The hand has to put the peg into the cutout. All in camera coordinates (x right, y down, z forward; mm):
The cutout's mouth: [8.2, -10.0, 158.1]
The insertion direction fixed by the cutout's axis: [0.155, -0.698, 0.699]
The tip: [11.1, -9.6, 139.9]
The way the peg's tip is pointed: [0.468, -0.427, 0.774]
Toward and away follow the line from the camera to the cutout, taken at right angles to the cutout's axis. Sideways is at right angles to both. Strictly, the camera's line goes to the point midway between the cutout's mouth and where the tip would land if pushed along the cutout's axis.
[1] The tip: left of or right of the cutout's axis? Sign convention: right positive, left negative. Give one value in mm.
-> +4

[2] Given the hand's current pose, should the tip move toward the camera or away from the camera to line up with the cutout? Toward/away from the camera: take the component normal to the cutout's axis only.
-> Away

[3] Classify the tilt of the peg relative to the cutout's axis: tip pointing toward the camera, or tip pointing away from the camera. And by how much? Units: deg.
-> Away, 13.4°

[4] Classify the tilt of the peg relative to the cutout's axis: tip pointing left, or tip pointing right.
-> Right
